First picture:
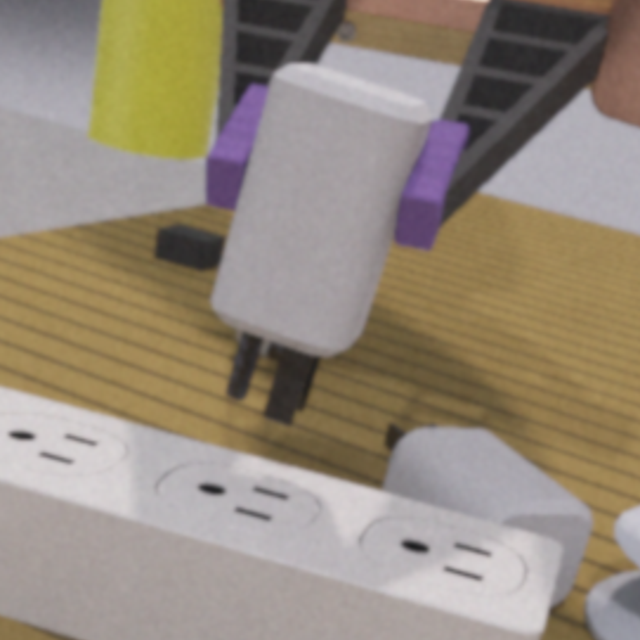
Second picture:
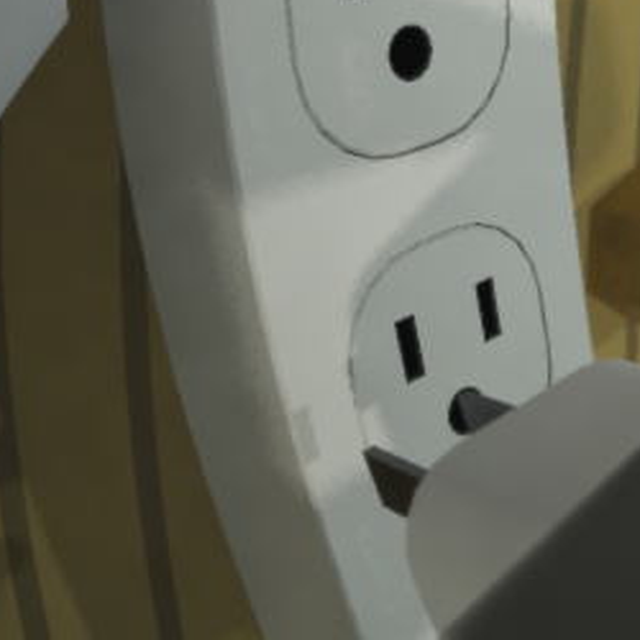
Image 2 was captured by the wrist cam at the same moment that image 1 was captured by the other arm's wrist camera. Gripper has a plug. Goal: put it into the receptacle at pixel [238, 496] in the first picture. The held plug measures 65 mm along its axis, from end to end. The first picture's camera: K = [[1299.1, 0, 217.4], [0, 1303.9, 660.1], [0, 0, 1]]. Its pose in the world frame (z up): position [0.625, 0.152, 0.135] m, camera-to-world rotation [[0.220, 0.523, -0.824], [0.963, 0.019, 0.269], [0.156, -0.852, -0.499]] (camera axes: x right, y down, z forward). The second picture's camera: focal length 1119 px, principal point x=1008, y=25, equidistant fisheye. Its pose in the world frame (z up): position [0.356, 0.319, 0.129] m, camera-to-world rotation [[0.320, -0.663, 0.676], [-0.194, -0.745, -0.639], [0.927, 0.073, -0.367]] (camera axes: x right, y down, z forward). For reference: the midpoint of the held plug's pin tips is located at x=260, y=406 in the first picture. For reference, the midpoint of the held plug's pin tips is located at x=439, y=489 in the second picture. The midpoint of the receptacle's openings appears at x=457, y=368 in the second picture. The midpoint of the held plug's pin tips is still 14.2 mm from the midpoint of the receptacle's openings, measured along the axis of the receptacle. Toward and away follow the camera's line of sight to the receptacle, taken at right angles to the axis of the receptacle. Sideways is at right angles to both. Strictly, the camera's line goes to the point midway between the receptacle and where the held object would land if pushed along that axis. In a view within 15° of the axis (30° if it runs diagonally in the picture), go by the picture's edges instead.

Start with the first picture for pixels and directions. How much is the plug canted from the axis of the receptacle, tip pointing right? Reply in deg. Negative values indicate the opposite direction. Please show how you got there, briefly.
Tip at x=260, y=406
50 mm back along its center line: x=334, y=165
If it were straight, that would be at x=305, y=159
The difference has a component of 29.3 px right
At about 5.16 px/mm, that's 29.3 / 5.16 = 5.7 mm
Its back end leans asin(5.7 / 50) = 7° that way, so its tip points left
So: -7
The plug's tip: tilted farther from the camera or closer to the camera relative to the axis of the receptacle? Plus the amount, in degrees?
2° closer
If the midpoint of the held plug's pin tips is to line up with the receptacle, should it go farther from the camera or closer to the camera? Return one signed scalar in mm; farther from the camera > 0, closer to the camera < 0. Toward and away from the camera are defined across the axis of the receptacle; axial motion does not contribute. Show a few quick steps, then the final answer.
The first picture: tip at x=260, y=406, receptacle at x=238, y=496
The second picture: tip at x=439, y=489, receptacle at x=457, y=368
Let g be the gap along the axis, d the offset away from the first picture's camera, and s the offset to the right in the first picture
s ≈ 1.2 mm
In the first picture it looks 19.5 mm out along the axis: 0.92 g + 0.39 d = 19.5
In the second picture it looks 12.6 mm across the axis (down is positive): 0.8 d - 0.6 s = 12.6
Solving: g = 14.1 mm, d = 16.6 mm
So: -16.6
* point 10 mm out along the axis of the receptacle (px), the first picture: x=246, y=451
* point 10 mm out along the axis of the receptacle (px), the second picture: x=515, y=390
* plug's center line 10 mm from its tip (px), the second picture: x=499, y=515
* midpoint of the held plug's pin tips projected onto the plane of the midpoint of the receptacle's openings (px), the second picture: x=358, y=446
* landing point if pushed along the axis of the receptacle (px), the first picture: x=249, y=468
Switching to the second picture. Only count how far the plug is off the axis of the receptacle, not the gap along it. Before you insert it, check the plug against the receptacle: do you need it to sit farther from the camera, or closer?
Farther
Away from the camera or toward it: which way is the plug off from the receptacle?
toward
